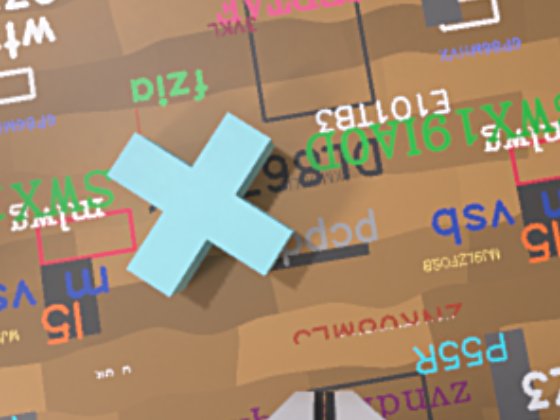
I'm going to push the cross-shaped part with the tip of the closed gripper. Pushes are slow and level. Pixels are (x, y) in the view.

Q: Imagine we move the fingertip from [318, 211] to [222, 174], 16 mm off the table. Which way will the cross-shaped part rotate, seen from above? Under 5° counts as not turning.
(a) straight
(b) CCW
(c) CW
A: b
